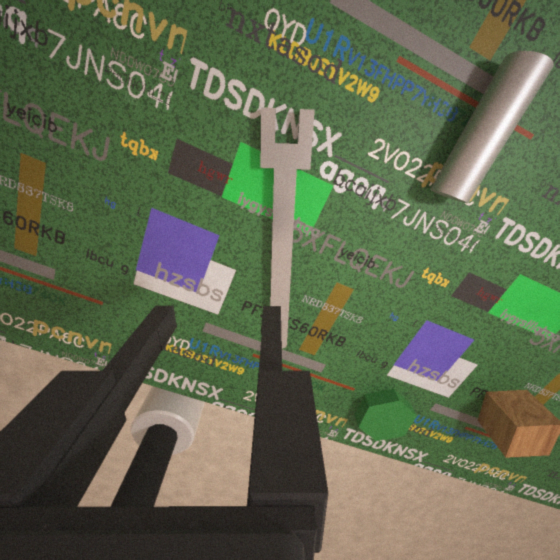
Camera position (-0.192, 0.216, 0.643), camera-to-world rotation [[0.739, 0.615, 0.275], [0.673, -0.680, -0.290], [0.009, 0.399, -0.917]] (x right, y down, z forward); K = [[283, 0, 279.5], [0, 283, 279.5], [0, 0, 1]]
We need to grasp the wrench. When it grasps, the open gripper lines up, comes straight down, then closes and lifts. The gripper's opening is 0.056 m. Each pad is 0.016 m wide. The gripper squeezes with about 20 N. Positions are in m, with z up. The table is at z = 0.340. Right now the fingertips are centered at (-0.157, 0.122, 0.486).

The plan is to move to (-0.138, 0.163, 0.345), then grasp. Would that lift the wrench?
Yes

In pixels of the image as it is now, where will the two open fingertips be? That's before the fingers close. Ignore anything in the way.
(255, 233) and (307, 233)

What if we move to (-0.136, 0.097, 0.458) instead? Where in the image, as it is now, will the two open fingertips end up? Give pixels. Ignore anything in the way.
(191, 333) and (263, 333)

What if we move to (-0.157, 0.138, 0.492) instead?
(187, 304) and (280, 304)
